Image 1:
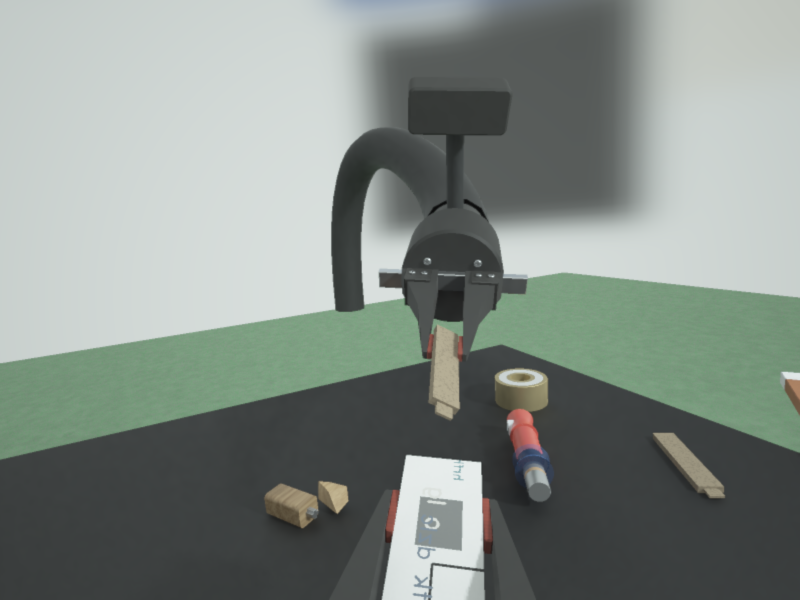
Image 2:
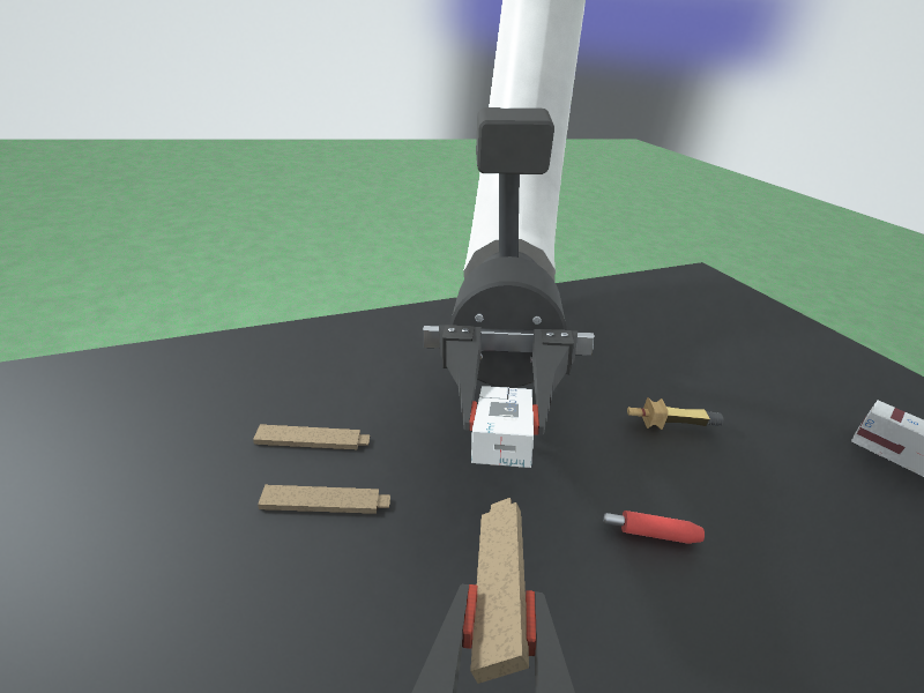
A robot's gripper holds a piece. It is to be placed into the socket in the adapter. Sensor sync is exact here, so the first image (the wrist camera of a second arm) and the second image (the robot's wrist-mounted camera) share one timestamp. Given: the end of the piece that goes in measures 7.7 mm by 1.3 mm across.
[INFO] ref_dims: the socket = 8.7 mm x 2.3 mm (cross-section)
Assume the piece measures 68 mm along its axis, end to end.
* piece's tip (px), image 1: (443, 416)
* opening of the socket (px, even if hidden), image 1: (439, 471)
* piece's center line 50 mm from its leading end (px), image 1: (445, 349)
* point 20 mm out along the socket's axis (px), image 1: (442, 431)
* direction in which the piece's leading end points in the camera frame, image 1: [-0.11, 0.45, -0.88]
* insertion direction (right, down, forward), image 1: [-0.14, 0.45, -0.88]
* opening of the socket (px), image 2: (504, 448)
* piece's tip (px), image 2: (501, 502)
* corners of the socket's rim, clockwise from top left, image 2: (494, 444), (515, 446), (514, 451), (494, 449)
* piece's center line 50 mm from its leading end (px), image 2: (500, 610)
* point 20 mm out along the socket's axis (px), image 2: (502, 473)
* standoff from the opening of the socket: 33 mm
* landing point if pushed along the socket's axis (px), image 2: (504, 457)
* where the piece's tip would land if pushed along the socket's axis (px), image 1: (438, 480)
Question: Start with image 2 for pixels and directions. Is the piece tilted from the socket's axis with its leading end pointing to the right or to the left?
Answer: left
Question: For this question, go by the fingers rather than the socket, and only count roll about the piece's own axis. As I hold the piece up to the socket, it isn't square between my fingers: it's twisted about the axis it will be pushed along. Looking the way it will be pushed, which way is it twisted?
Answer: Counterclockwise
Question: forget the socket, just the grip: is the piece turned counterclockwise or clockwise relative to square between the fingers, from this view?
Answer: counterclockwise
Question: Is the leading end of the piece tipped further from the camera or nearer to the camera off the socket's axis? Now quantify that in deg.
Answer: 0°
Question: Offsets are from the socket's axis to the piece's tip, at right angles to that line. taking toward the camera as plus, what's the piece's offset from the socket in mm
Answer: -4 mm
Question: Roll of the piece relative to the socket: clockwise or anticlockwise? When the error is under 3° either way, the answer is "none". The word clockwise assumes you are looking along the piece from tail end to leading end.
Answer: anticlockwise
